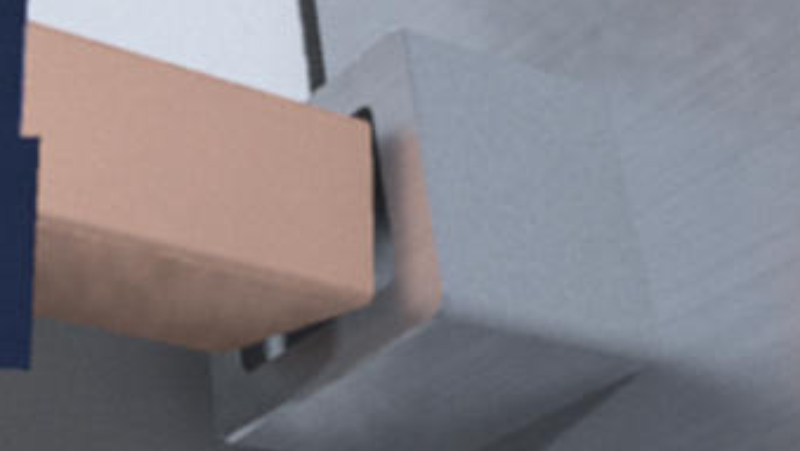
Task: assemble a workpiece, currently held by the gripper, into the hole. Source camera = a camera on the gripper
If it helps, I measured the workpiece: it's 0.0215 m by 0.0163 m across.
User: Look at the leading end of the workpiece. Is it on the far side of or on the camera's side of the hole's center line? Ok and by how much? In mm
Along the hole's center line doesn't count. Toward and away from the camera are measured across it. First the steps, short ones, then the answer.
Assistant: Tip at (290, 242), hole at (304, 242)
Gap along the axis ≈ 2.1 mm
Pushed straight in, it lands at (310, 247)
Its miss has a component of 6.7 px towards the camera
Scale that way ≈ 6.46 px/mm
Offset = 6.7 / 6.46 = 1.0 mm
Answer: camera's side, 1.0 mm

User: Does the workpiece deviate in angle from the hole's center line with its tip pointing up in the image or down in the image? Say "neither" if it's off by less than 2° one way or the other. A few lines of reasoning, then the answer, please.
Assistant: Tip at (290, 242)
20 mm back along its center line: (99, 194)
If it were straight, that would be at (93, 198)
The difference has a component of 5.0 px up in the image
At about 12.03 px/mm, that's 5.0 / 12.03 = 0.4 mm
Its back end leans asin(0.4 / 20) = 1° that way, so its tip points down in the image
Answer: neither

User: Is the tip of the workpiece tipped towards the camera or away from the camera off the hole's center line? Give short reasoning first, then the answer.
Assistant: Tip at (290, 242)
20 mm back along its center line: (99, 194)
If it were straight, that would be at (93, 198)
The difference has a component of 4.8 px towards the camera
At about 5.49 px/mm, that's 4.8 / 5.49 = 0.9 mm
Its back end leans asin(0.9 / 20) = 3° that way, so its tip points away from the camera
Answer: away

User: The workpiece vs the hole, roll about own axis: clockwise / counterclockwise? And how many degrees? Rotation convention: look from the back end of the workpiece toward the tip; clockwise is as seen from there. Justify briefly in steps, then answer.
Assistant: Across its tip, its midline runs from (290, 156) to (291, 331)
Matched to the hole, that would run from (280, 162) to (301, 326)
So it's rolled about 10° clockwise
Answer: clockwise, 10°
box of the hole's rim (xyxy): [225, 98, 398, 377]
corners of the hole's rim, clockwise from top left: (225, 213), (370, 98), (398, 278), (242, 377)
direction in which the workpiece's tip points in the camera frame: [0.88, 0.19, 0.44]
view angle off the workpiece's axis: 54°
